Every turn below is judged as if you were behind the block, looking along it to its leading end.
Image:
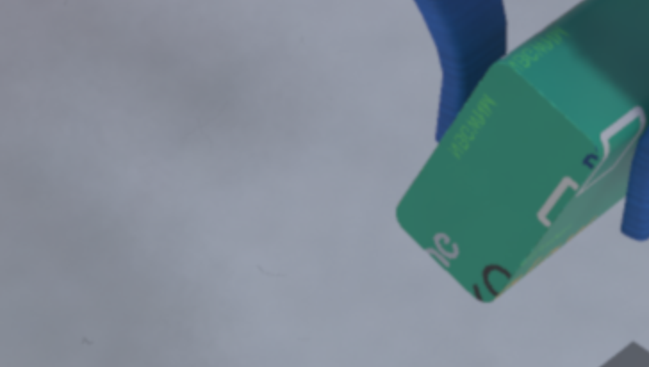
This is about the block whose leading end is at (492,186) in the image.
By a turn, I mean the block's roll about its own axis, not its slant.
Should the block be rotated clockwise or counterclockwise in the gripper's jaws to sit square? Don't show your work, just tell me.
clockwise
